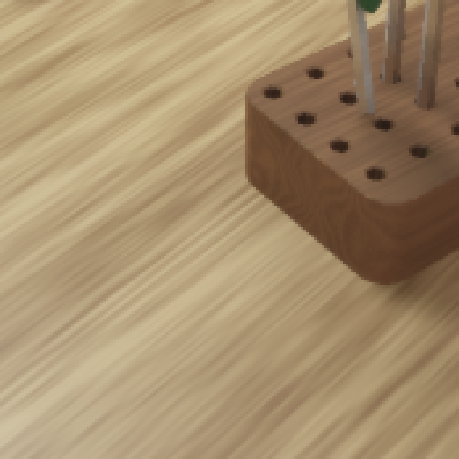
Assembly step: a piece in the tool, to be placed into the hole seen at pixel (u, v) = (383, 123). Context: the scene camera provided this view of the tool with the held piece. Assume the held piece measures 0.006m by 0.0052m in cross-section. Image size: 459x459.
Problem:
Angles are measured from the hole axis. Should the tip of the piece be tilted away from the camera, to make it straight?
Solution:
Yes
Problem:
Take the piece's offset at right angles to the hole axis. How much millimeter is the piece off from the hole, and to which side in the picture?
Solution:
6 mm to the left
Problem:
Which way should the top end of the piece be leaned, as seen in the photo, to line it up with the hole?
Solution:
Right
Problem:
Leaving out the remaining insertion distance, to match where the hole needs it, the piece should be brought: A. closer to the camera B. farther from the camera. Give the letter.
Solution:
A
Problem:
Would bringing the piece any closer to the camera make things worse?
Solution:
No
